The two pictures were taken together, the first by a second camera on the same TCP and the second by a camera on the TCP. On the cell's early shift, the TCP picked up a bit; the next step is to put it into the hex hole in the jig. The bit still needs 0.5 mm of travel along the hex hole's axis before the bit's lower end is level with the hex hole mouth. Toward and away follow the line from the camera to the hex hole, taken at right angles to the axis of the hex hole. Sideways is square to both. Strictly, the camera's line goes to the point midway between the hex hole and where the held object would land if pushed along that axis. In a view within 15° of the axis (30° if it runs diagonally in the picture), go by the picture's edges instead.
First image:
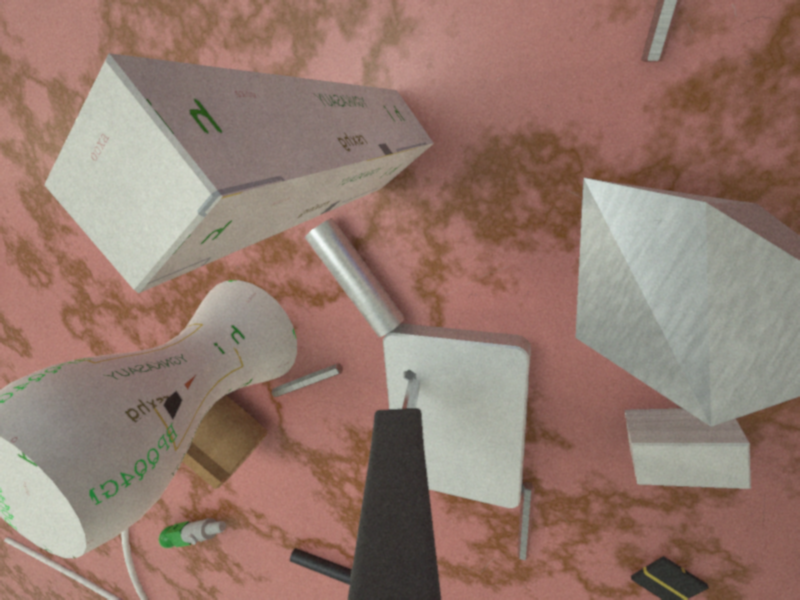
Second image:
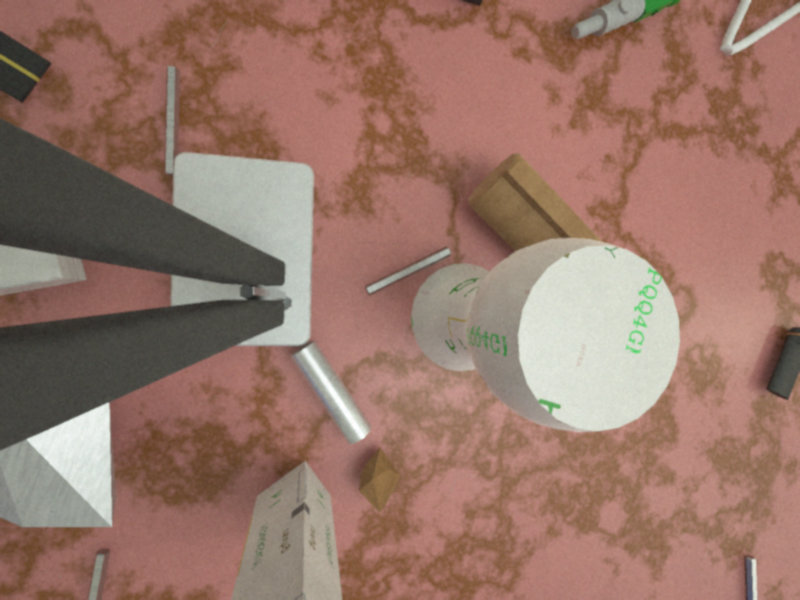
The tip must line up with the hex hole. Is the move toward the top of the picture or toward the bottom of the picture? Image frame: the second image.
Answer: Down
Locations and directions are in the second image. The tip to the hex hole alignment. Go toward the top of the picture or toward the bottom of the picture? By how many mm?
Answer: Down, 2.6 mm
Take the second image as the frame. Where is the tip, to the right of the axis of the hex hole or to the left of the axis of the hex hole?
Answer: Left
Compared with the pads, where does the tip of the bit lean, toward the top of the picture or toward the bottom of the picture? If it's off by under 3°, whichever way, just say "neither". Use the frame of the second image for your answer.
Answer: neither
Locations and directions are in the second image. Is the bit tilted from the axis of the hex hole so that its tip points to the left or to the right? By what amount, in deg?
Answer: Right, 10°
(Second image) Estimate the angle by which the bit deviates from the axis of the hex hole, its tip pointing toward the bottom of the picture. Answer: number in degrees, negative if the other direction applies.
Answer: 3
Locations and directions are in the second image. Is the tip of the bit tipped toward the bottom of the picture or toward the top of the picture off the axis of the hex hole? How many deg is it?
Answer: Down, 3°
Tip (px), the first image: [414, 383]
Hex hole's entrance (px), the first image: [409, 376]
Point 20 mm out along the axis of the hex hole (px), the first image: [391, 408]
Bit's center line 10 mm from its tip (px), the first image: [410, 400]
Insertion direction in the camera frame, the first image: [0.34, -0.39, 0.86]
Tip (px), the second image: [280, 296]
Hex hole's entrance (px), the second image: [285, 303]
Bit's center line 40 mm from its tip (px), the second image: [249, 291]
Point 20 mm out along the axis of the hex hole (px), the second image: [282, 304]
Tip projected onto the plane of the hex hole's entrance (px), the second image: [280, 296]
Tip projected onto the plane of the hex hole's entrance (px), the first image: [414, 382]
